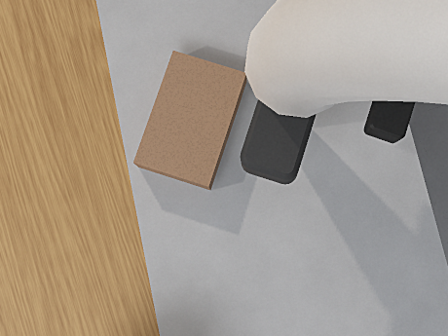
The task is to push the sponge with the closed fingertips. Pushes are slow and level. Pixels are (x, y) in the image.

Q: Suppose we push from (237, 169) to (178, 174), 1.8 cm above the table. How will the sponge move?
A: It slides, and turns clockwise by about 30° (seen from above).
